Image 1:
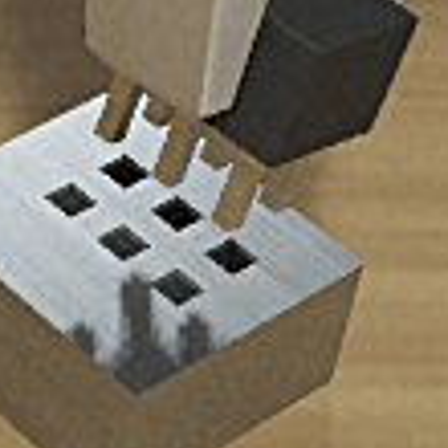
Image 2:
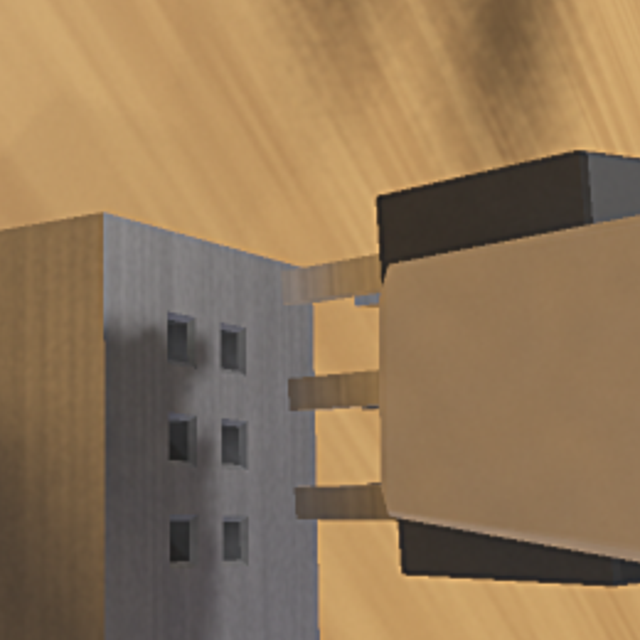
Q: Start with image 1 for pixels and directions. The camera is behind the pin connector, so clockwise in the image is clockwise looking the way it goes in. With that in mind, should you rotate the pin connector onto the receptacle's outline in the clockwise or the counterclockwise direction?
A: Rotate it in the clockwise direction.

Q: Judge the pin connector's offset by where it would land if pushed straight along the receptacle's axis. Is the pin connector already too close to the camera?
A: Yes

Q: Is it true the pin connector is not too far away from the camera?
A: Yes

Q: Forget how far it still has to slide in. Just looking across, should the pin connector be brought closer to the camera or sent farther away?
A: farther away

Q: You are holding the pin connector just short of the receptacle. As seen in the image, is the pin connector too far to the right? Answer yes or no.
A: Yes

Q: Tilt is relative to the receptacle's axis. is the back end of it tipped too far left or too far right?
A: right

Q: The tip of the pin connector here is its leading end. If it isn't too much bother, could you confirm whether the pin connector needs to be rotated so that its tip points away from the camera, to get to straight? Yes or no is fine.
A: Yes
